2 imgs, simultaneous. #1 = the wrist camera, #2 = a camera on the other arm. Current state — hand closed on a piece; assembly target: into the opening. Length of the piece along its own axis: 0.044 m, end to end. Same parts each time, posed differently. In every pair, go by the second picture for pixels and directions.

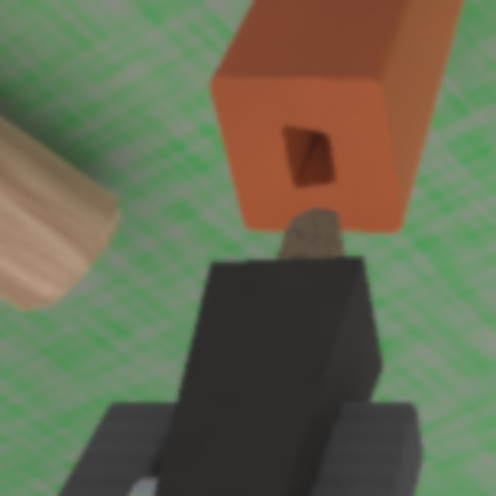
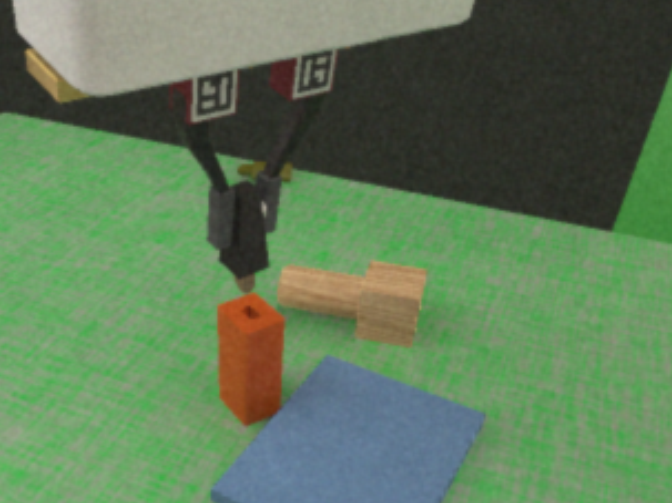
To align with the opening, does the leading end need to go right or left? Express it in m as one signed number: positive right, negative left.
0.003
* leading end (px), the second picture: (244, 290)
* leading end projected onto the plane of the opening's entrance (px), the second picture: (243, 324)

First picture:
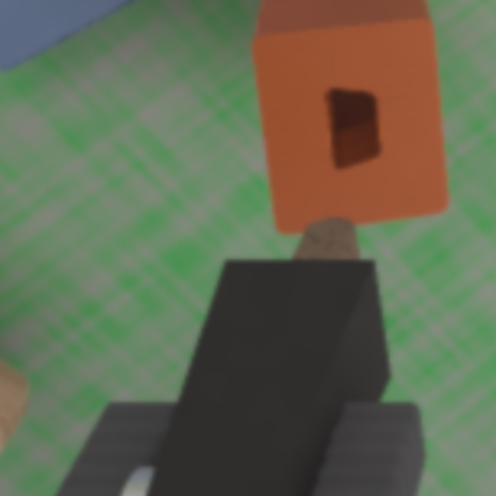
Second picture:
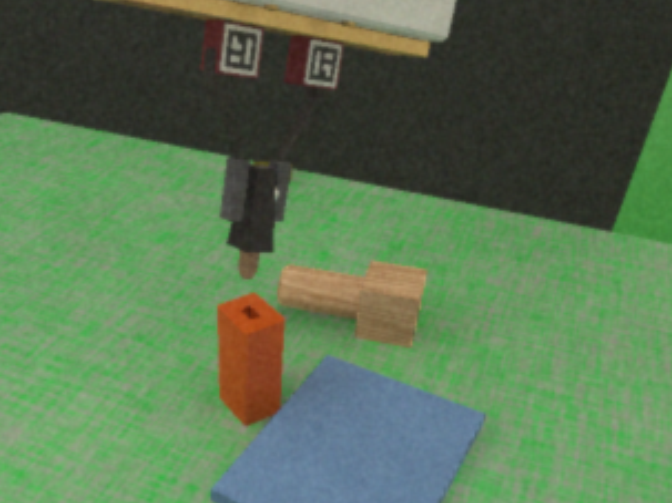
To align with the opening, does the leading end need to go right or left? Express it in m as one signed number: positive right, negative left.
0.002
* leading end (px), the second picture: (245, 277)
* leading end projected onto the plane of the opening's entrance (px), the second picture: (245, 303)

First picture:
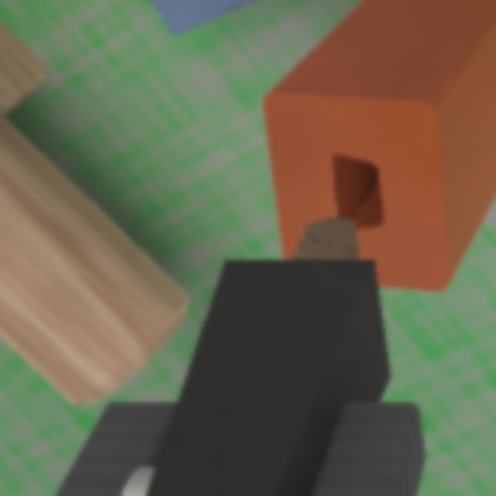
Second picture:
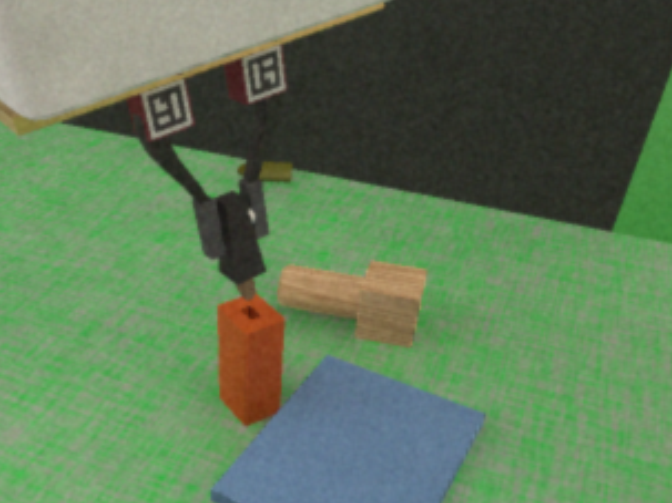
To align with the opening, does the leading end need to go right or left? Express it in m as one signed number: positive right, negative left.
0.001
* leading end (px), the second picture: (247, 297)
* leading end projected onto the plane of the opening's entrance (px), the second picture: (247, 313)

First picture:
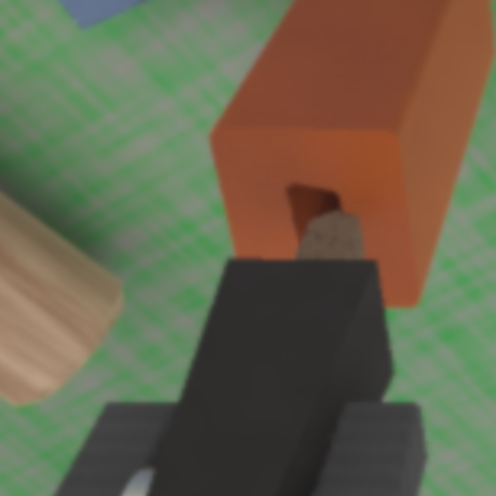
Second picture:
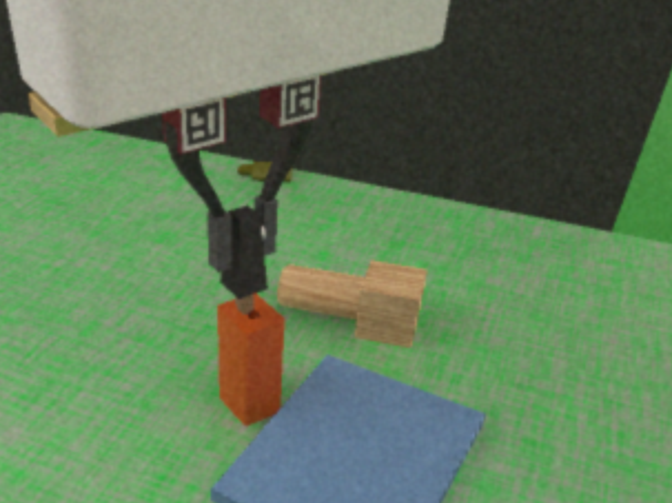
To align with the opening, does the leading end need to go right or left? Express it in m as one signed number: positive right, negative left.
0.003
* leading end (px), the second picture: (243, 311)
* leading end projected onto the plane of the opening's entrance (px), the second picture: (243, 316)
